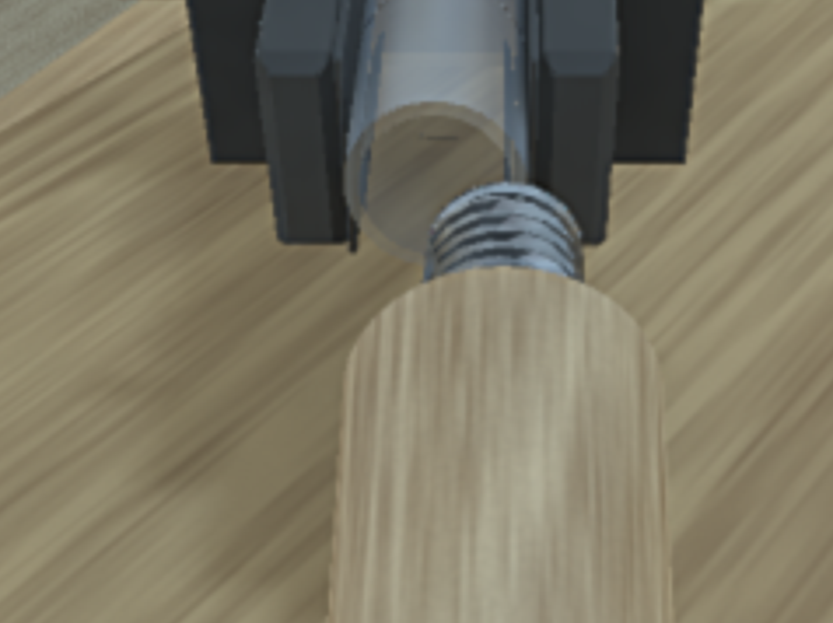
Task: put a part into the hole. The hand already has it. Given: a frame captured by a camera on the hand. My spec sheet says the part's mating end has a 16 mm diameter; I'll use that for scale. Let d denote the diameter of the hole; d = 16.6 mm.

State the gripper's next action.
Shift the part 7.3 mm left and 3.2 mm away from the camera. Then guide it straight in.
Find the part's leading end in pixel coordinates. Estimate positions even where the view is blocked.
(504, 249)
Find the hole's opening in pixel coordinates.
(435, 187)
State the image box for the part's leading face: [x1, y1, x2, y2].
[431, 184, 577, 310]
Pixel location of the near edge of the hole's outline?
(436, 115)
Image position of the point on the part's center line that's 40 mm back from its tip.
(501, 537)
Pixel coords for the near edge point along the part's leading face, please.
(508, 184)
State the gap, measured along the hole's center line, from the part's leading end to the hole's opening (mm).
15.1 mm
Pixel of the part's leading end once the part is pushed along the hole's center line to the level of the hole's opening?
(505, 163)
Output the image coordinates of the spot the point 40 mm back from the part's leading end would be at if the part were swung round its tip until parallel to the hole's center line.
(501, 537)
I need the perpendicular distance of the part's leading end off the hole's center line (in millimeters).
7.9 mm
